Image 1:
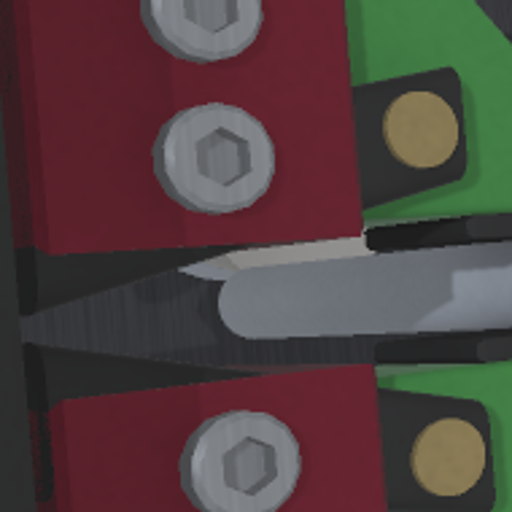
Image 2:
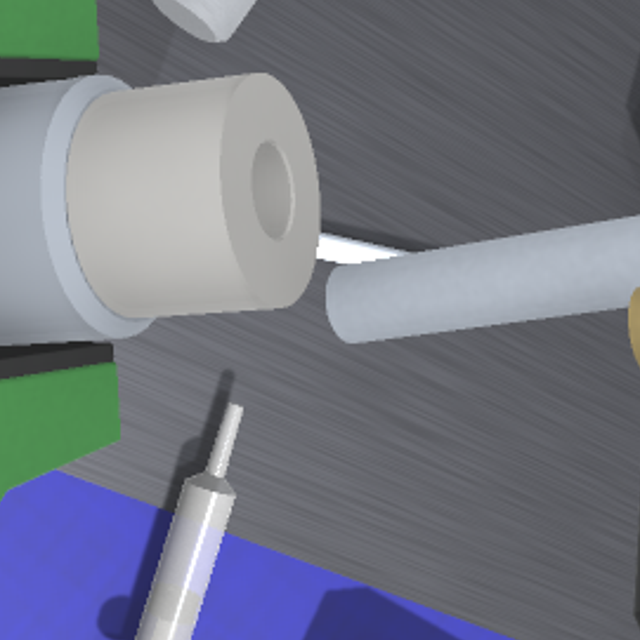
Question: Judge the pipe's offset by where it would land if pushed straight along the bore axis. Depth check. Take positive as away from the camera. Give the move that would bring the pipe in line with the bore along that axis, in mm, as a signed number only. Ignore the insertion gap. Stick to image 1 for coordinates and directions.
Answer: +2.4

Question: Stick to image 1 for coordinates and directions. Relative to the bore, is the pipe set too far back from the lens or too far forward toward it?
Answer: Too far forward toward the lens, 2.4 mm.

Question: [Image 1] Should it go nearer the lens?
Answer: No

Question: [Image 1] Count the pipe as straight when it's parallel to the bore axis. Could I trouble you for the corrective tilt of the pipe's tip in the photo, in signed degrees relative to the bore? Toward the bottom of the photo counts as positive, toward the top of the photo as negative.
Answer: -11°

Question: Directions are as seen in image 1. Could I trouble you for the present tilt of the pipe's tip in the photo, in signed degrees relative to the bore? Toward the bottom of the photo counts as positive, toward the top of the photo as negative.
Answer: +11°

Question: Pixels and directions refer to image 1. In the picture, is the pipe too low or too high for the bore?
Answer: It's too low in the picture.

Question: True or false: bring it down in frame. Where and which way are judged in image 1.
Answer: False

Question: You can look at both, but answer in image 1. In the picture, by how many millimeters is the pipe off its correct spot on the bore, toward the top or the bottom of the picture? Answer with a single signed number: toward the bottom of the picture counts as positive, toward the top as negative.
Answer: +10.8 mm

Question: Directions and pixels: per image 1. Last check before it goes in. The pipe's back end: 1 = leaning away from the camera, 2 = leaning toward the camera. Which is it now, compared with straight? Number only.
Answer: 2
